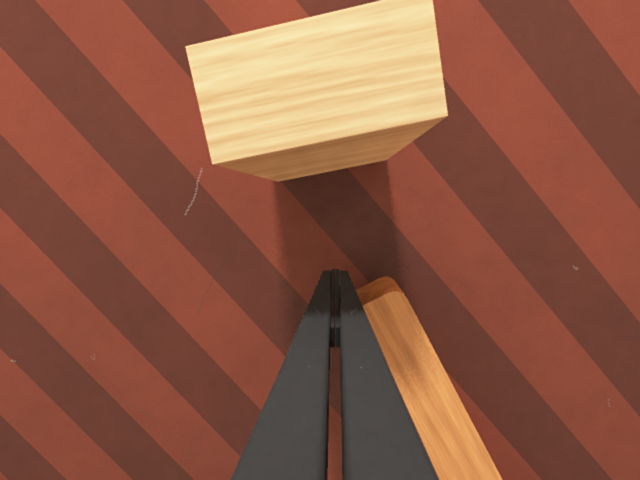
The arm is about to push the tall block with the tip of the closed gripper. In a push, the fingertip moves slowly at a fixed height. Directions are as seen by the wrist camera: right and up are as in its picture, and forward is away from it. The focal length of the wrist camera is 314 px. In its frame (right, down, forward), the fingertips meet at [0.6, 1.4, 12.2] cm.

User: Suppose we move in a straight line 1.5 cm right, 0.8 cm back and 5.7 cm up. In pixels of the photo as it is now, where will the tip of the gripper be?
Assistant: [377, 123]

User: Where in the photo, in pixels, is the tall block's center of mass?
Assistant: [323, 124]

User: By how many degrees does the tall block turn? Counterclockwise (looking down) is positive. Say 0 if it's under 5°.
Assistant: 33
